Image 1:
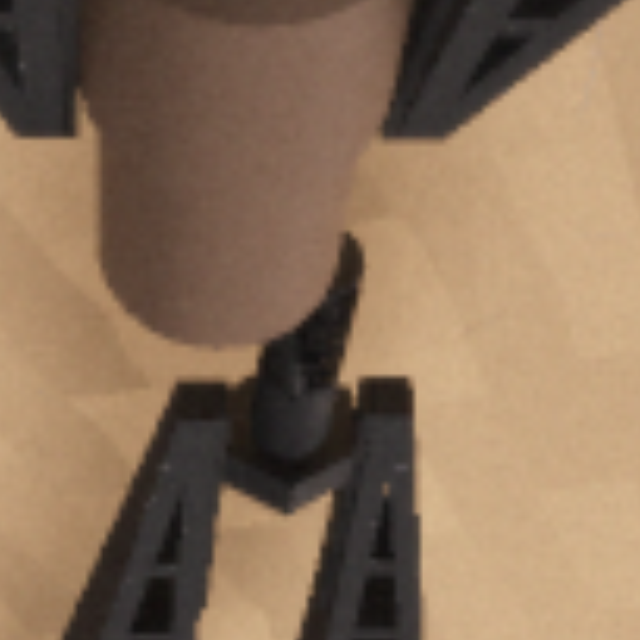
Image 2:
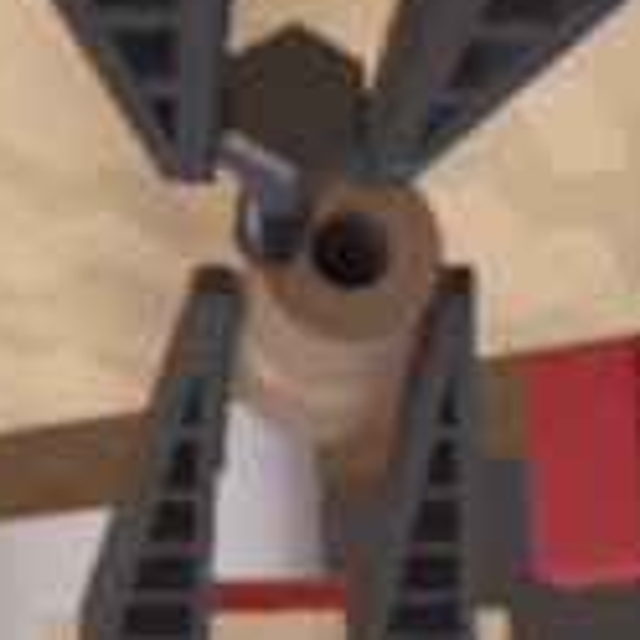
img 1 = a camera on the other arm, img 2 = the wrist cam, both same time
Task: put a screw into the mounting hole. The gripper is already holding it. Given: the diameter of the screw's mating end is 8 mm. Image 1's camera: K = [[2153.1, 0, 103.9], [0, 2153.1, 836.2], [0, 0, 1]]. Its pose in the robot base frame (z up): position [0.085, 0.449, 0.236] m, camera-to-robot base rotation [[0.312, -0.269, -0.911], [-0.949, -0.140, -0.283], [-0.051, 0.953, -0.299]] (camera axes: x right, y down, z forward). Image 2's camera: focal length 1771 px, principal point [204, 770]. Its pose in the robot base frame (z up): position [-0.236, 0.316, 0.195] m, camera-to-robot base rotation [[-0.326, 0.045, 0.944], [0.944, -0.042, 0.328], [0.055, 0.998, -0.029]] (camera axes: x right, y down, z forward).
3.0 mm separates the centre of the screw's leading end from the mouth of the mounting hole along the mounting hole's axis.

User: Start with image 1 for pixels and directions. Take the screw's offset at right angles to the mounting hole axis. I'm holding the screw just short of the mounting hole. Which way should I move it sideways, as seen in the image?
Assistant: Left.
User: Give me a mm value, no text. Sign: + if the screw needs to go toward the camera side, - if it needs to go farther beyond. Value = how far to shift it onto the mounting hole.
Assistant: 2
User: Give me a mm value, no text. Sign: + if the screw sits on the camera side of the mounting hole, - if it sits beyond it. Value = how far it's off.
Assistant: -2
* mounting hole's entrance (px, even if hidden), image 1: [217, 242]
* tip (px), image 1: [320, 257]
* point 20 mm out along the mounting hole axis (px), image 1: [204, 364]
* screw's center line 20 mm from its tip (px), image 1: [297, 376]
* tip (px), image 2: [269, 235]
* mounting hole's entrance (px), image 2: [350, 249]
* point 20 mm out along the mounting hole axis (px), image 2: [372, 182]
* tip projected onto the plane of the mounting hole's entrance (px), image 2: [267, 244]
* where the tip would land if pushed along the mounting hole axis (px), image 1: [323, 238]
